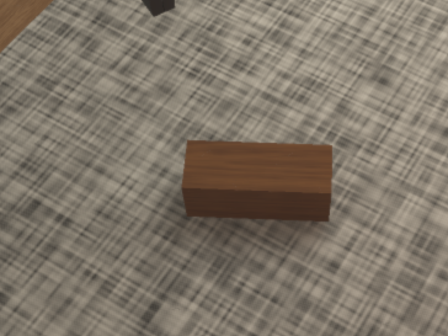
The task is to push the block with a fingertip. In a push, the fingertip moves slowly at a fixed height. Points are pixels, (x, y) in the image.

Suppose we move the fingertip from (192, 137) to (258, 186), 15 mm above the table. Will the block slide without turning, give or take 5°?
No
